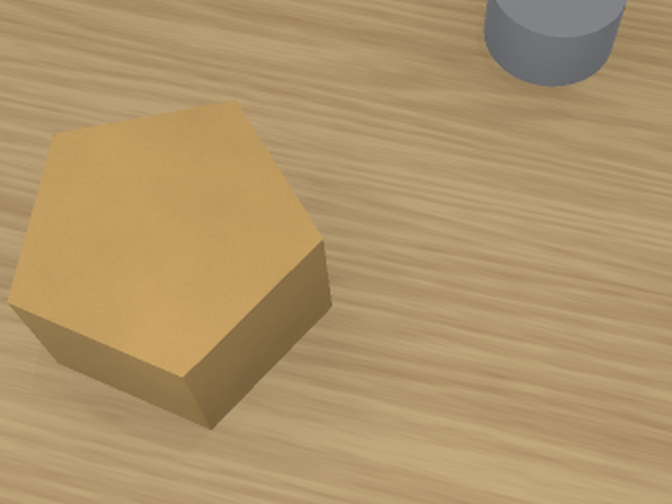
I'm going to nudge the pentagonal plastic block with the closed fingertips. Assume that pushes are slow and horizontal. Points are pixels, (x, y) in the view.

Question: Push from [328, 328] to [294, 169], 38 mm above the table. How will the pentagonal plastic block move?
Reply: It slides, and turns counterclockwise by about 35° (seen from above).
